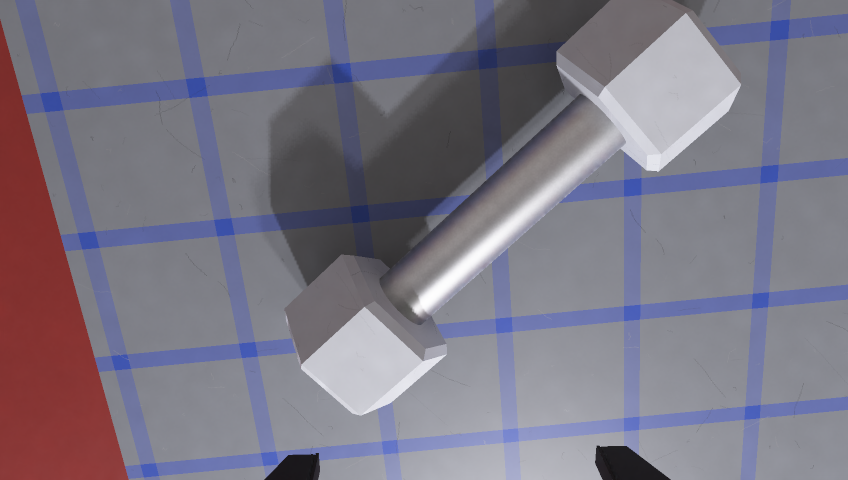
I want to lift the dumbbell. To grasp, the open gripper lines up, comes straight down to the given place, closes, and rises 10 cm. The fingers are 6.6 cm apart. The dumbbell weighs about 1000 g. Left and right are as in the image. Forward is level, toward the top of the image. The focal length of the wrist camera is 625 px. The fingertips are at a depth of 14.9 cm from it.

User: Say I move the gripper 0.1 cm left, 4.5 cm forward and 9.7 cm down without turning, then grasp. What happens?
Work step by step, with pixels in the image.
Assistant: Open fingertips: (346, 189) and (526, 185)
Their height above the table: 2.5 cm
Way in: a finger hits the dumbbell at (533, 193).
Answer: A finger hits the dumbbell on the way in.

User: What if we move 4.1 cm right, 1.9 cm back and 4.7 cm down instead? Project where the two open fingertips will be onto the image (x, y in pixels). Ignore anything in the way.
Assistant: (471, 415) and (676, 410)

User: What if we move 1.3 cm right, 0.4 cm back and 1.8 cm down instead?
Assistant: (378, 431) and (623, 424)
